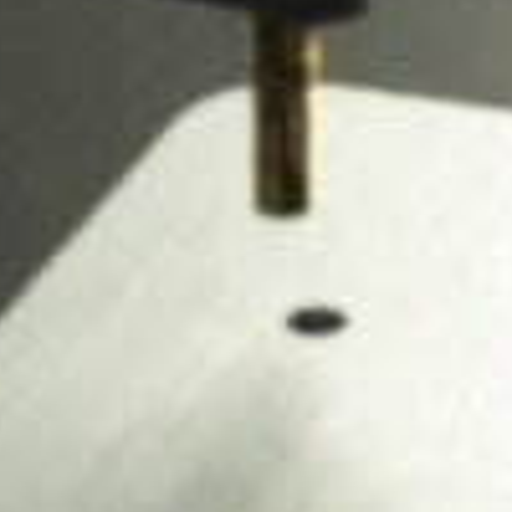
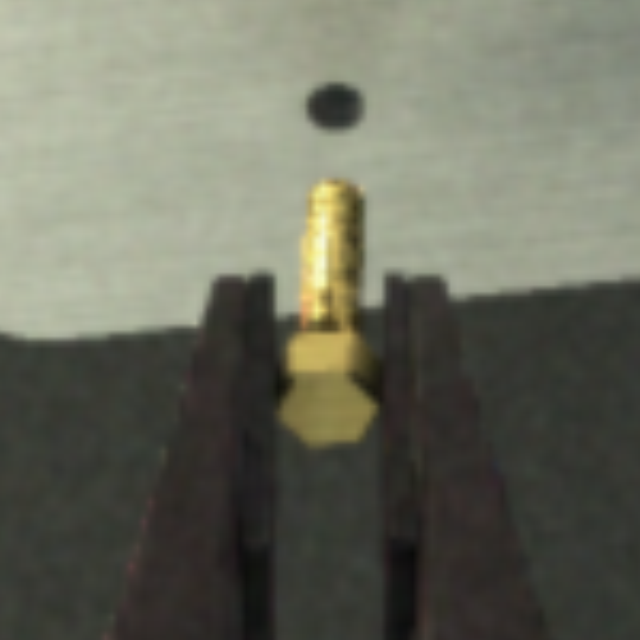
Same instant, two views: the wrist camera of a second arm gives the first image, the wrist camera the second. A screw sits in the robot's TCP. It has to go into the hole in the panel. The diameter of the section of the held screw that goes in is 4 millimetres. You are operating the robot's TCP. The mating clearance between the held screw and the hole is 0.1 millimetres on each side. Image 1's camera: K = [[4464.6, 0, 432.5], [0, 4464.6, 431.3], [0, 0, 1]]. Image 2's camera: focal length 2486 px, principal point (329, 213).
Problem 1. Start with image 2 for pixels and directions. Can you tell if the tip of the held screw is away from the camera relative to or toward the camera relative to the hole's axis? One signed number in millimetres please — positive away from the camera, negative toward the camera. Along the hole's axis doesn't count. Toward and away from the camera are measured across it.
2

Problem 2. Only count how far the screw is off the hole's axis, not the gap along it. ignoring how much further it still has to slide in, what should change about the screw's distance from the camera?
make it closer
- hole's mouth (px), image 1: (317, 321)
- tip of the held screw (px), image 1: (282, 208)
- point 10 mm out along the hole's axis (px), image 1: (314, 178)
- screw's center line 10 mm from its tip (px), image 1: (282, 60)
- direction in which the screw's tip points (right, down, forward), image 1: [-0.01, 0.87, 0.48]
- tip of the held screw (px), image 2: (336, 200)
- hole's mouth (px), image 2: (335, 107)
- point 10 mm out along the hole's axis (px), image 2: (336, 199)
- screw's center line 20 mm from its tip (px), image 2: (327, 406)
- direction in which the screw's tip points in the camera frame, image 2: [0.03, -0.64, 0.77]
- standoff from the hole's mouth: 7 mm
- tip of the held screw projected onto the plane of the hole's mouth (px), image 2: (336, 133)
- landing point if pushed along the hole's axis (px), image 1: (285, 313)
